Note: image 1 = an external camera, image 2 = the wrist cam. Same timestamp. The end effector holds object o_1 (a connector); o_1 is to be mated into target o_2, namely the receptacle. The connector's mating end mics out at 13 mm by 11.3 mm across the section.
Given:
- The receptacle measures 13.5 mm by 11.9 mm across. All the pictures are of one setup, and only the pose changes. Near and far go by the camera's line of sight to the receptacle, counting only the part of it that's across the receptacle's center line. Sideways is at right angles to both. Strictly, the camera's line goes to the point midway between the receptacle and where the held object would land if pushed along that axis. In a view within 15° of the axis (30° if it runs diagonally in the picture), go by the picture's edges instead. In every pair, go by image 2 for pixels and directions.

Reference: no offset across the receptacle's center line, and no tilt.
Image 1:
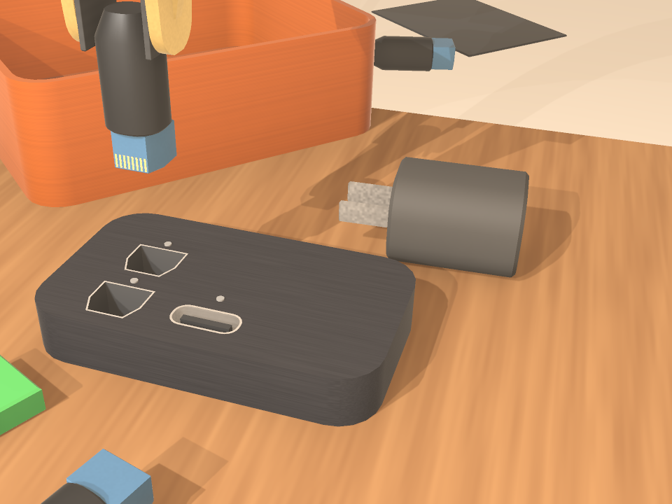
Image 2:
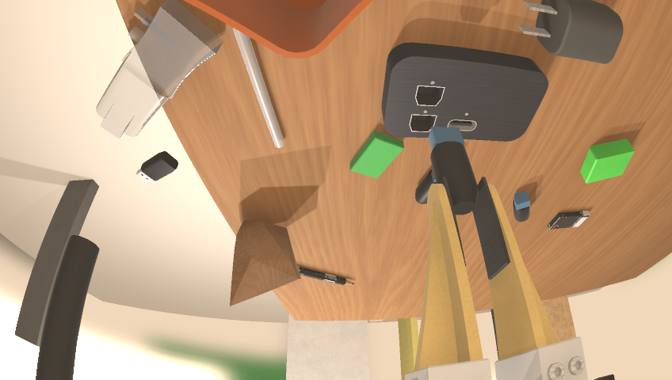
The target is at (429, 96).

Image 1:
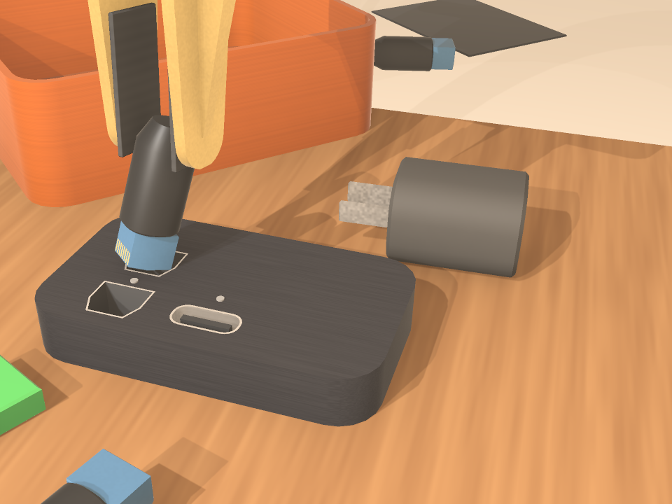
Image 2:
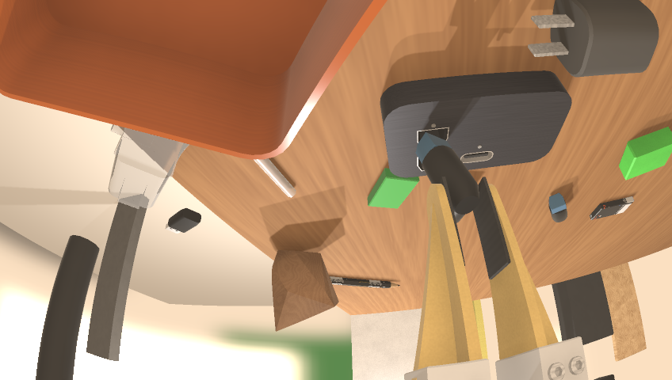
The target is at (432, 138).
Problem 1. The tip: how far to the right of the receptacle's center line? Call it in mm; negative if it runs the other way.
-2
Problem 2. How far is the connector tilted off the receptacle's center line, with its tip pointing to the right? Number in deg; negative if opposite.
-14
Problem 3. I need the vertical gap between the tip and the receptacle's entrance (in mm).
2 mm

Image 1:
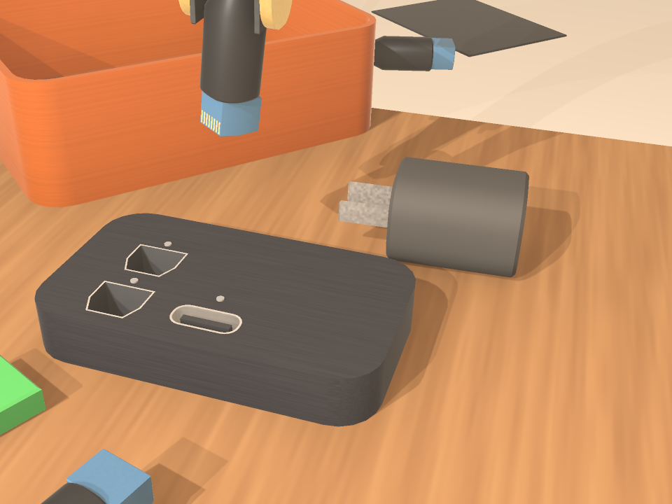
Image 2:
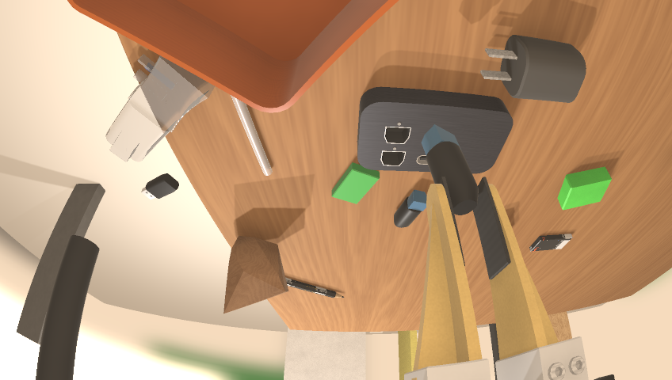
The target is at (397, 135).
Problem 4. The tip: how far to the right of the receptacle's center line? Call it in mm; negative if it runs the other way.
19
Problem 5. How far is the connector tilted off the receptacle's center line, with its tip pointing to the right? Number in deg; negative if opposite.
-7
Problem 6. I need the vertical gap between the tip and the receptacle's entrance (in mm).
30 mm

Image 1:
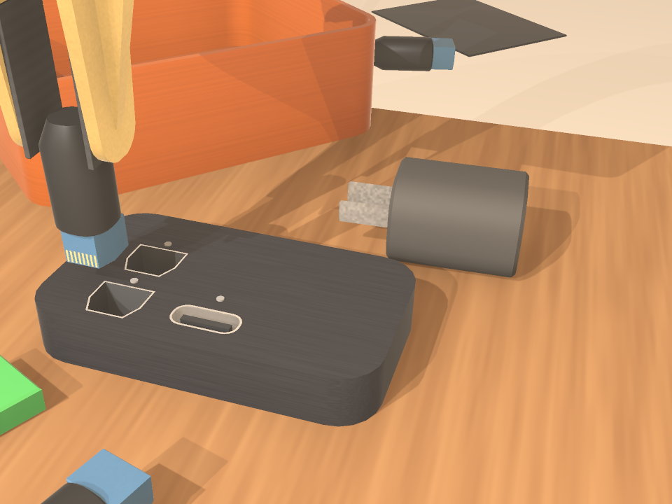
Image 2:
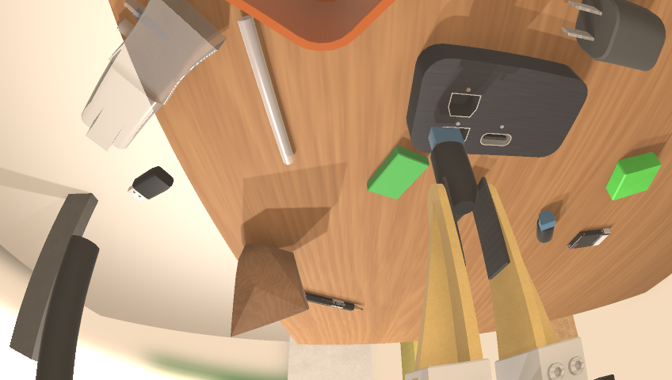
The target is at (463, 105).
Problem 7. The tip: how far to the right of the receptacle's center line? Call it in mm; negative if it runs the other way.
-14
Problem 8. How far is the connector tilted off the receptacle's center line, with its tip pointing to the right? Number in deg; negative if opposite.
2
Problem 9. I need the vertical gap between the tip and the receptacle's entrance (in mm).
8 mm

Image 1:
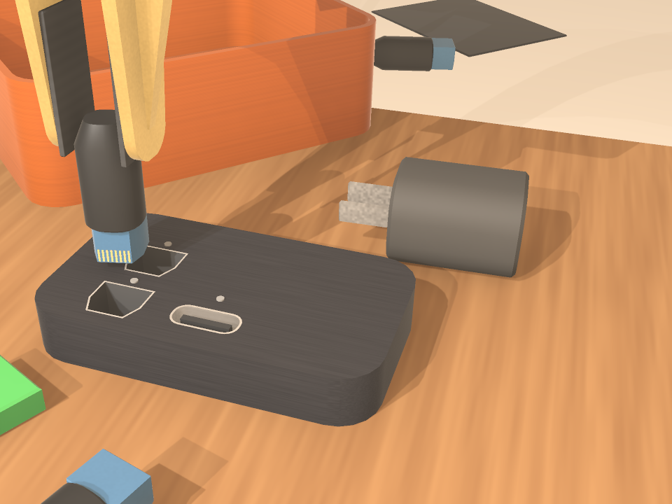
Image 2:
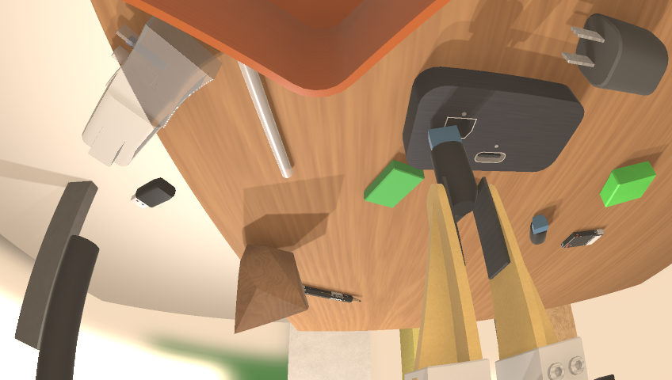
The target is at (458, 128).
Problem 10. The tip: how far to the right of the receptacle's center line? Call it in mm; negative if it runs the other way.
-8
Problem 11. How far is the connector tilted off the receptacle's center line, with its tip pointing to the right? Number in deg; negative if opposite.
0
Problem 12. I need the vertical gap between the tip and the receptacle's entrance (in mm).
3 mm

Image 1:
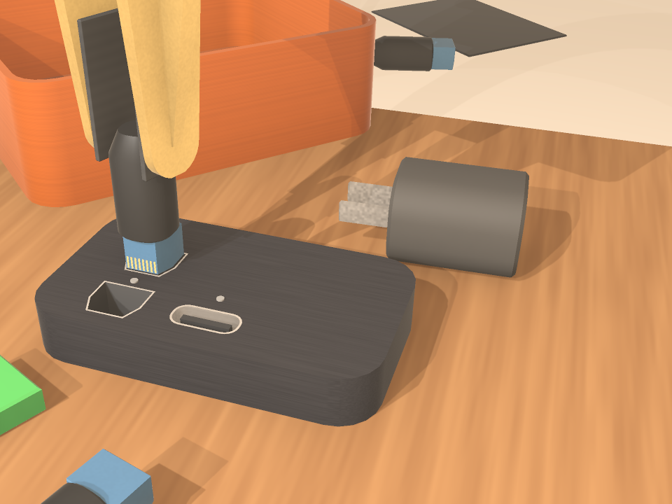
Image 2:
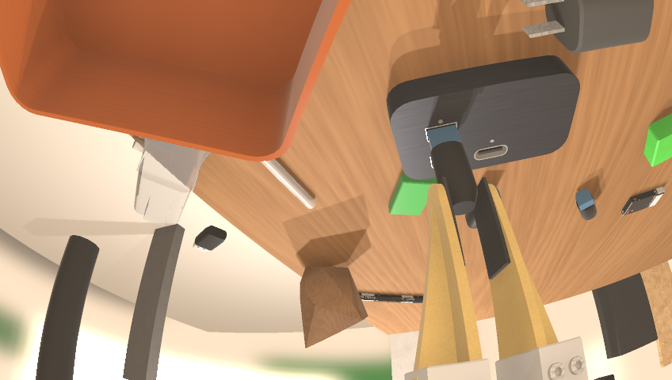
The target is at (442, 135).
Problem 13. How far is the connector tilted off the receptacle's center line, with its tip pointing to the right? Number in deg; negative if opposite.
0
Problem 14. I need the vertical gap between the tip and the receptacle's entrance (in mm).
0 mm
